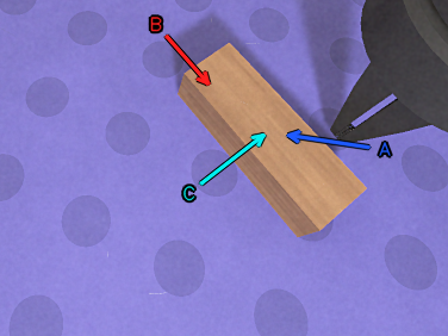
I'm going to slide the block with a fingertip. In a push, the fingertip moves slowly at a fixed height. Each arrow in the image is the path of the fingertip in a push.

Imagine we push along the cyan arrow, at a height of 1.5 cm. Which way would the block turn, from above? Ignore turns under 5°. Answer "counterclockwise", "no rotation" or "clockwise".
no rotation
